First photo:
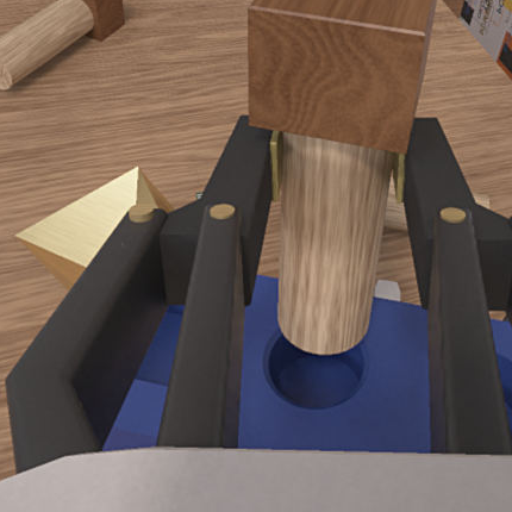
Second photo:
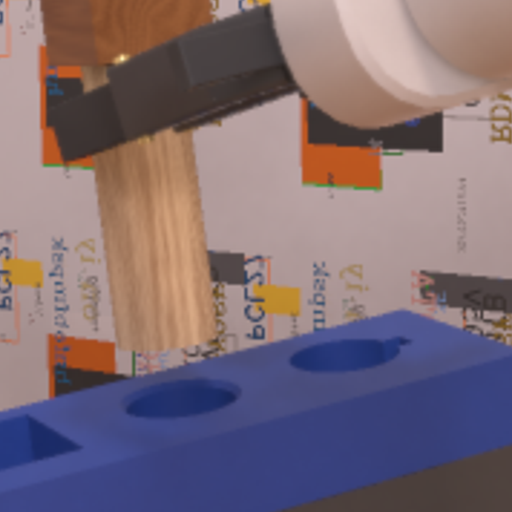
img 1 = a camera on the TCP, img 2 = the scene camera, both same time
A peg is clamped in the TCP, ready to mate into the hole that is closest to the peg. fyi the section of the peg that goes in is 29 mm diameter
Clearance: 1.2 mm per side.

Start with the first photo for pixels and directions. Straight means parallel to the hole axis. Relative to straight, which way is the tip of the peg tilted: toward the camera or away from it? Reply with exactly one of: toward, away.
toward
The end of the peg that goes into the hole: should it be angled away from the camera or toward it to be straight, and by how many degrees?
Away from the camera, 4°
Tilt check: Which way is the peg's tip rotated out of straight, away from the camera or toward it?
The tip is rotated 4° toward the camera.
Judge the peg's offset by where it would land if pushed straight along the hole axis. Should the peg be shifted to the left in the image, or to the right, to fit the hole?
It should be shifted to the left.
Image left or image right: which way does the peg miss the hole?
Image right
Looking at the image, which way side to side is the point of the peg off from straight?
Left
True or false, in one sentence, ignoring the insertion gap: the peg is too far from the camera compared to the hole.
True, it is too far from the camera.
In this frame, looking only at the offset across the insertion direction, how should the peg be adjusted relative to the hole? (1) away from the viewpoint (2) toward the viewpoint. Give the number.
2
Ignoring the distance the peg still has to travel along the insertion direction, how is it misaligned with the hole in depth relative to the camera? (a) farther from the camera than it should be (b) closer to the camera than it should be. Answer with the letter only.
a
